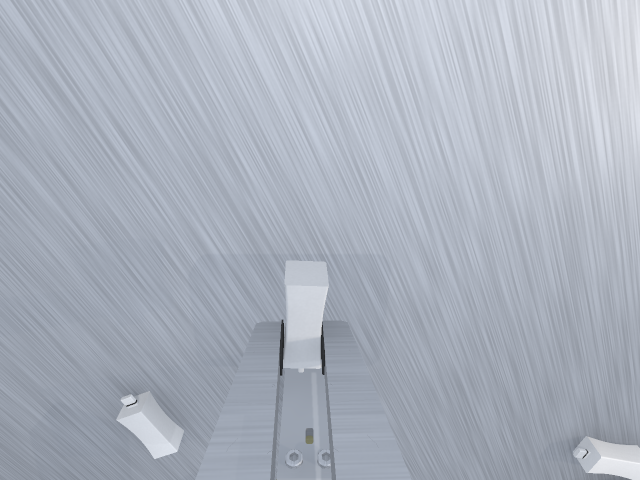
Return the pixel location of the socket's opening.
(309, 435)
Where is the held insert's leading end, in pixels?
(300, 366)
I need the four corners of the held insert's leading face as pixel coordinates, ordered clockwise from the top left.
(297, 360), (303, 360), (303, 372), (297, 372)
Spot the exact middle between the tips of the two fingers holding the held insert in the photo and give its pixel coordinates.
(302, 329)
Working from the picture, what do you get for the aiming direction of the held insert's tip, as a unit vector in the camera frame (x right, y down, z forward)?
[-0.06, 0.89, 0.45]
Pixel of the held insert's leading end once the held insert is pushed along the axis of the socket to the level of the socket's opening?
(301, 421)
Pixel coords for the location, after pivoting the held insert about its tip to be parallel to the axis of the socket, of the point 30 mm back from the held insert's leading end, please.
(299, 282)
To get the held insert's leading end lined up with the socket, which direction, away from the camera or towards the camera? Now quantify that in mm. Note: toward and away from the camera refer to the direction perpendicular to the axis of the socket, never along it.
towards, 5.2 mm
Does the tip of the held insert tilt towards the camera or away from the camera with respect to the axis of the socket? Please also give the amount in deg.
away, 0.2°
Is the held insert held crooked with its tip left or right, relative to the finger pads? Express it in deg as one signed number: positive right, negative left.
-3.0
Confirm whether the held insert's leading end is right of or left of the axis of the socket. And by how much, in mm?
left, 2.6 mm
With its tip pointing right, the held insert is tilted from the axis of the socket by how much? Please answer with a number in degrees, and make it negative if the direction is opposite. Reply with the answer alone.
-3.0
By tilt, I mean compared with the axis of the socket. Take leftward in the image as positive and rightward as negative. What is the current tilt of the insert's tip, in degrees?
3.0°
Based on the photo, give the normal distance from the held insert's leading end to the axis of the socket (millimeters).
5.8 mm
